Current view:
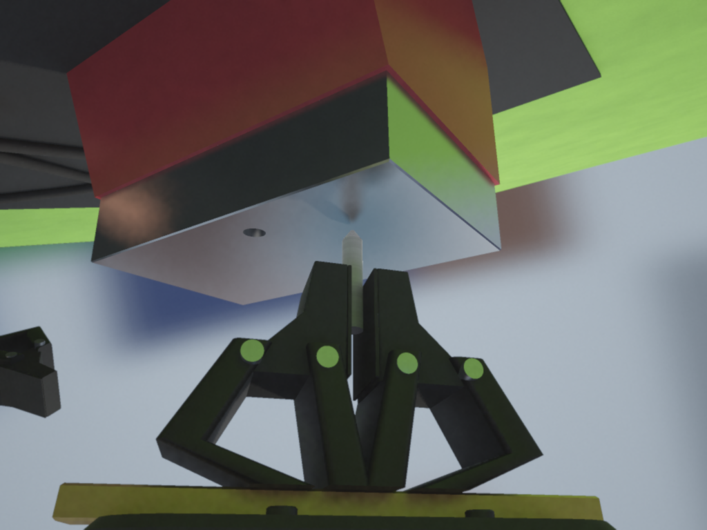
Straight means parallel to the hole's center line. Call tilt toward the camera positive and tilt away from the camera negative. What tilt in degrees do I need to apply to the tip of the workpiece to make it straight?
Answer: +10°
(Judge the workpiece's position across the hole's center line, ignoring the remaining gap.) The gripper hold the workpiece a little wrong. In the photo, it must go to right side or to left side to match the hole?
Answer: Left side
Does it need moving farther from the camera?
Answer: Yes.
